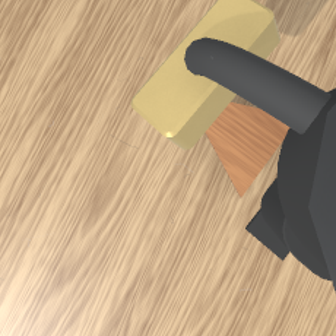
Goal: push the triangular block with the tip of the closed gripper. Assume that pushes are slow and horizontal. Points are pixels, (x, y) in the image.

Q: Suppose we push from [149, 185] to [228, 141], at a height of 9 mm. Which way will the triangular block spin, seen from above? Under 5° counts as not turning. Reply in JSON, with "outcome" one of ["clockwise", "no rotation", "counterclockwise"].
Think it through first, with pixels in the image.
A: In the image, it goes mostly right.
The center of mass is at [239, 135].
The push's line passes through the center of mass.
Pushing right, through the center of mass, slides it with almost no turn.
Answer: {"outcome": "no rotation"}
